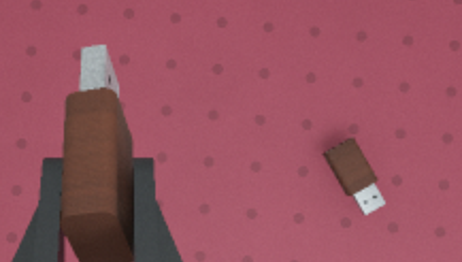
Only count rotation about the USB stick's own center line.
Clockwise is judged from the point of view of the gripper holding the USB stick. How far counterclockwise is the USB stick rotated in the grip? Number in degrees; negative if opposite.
12.4
